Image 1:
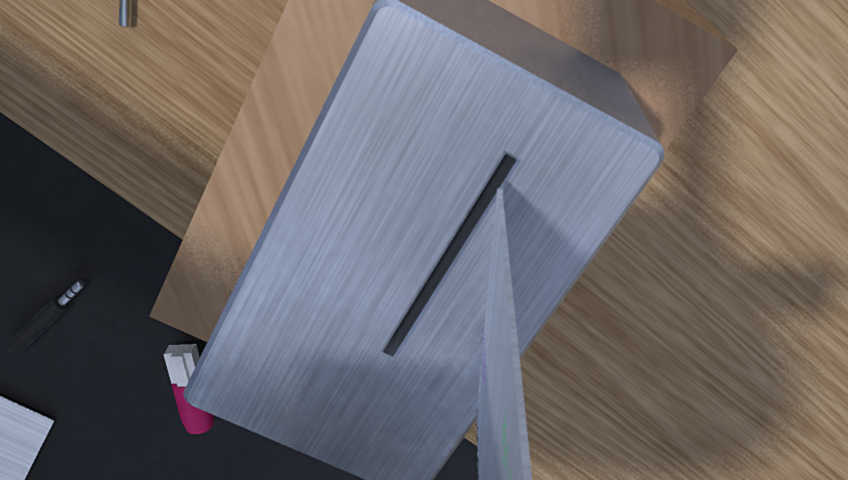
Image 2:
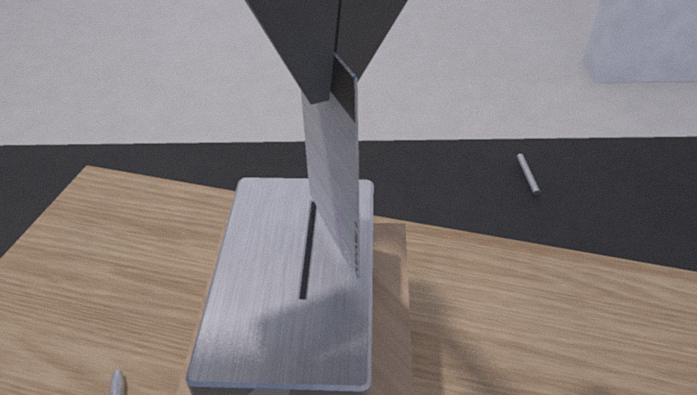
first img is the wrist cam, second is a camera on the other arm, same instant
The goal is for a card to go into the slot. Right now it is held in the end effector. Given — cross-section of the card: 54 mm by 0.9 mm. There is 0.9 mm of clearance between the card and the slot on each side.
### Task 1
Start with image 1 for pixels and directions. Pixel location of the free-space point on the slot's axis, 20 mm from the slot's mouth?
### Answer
[442, 313]
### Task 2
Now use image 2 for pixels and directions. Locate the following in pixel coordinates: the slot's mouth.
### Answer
[308, 245]
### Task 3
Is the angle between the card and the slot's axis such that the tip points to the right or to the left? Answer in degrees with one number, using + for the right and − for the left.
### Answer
0
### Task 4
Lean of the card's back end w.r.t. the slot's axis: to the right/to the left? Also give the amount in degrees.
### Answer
0°
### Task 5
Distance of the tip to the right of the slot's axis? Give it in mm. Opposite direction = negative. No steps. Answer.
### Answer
11
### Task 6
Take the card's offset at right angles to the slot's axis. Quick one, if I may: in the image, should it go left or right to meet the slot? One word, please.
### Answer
left
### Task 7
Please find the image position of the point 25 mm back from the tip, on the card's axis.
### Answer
[330, 186]
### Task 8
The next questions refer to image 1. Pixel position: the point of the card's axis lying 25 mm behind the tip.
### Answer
[491, 377]
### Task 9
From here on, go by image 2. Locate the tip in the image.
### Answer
[333, 232]
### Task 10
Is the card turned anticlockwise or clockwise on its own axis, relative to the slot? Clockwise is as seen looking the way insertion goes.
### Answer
Anticlockwise
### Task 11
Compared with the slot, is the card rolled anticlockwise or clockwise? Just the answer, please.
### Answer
Anticlockwise
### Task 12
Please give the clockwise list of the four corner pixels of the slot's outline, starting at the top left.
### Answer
[311, 200], [317, 200], [305, 298], [298, 298]
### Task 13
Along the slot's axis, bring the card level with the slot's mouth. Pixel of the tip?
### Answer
[333, 246]
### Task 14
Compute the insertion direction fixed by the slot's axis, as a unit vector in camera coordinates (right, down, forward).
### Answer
[0.01, 0.73, 0.69]
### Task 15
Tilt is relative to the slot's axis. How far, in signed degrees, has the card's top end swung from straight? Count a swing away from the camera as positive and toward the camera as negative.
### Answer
+2°
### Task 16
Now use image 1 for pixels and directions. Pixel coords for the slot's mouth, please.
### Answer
[445, 263]
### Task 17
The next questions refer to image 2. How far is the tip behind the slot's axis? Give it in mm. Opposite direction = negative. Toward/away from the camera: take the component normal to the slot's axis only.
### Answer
-2
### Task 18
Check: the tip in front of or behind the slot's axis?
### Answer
In front
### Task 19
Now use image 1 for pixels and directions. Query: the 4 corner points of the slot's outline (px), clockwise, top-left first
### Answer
[505, 154], [517, 160], [392, 358], [382, 353]
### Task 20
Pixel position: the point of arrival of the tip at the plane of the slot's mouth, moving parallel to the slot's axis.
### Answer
[487, 286]
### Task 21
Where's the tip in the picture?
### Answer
[488, 307]
